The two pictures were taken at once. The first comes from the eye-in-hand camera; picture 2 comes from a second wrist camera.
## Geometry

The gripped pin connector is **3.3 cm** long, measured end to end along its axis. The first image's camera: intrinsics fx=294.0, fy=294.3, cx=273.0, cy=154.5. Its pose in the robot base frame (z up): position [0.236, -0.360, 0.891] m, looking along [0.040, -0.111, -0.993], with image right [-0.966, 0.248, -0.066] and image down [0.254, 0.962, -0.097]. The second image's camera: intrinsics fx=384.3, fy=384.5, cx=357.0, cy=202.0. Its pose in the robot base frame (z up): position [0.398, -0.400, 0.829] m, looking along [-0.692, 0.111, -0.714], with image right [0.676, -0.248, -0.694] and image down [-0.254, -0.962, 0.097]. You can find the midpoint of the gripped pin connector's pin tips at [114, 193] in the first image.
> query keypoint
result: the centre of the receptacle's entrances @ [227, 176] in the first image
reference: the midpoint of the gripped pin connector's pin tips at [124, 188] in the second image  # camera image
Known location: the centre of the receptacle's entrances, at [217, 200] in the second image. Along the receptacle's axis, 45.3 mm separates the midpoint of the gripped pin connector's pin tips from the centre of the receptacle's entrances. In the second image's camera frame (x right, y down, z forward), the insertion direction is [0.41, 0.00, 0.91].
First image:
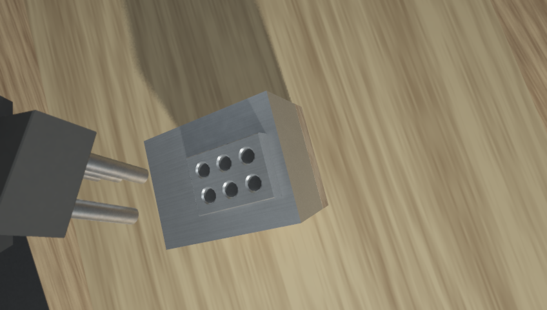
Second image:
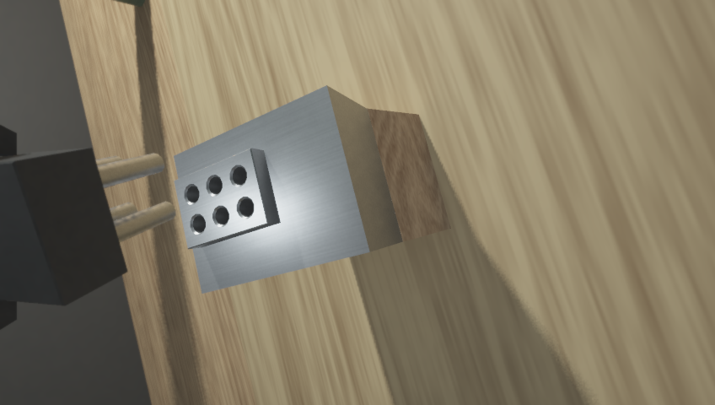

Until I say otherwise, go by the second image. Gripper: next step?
Tilt the gripped pin connector's tail end 17 degrees toward the top of the picture and 7 degrees to the far side, pivoting on its leading end. Twist it 16 degrees counterclockwise, as seen from its tail end. Shift the gripped pin connector 3.2 mm toward the bottom of the picture and 12.8 mm to the far side. Then guide it straight in.
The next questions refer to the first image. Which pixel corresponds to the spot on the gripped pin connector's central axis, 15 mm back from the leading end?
[64, 184]
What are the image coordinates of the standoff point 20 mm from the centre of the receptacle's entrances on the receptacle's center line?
[198, 180]
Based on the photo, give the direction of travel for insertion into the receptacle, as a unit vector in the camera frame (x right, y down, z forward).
[0.41, 0.00, 0.91]
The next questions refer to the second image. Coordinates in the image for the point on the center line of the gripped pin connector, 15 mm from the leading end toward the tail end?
[66, 206]
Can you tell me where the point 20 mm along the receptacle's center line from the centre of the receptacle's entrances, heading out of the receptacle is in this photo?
[172, 200]
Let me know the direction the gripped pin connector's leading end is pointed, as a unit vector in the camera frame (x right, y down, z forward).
[0.29, -0.29, 0.91]
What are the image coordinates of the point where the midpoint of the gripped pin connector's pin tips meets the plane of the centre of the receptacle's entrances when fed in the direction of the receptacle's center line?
[244, 192]
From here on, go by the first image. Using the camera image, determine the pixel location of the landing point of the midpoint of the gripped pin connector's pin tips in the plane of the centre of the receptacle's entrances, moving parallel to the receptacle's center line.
[203, 182]
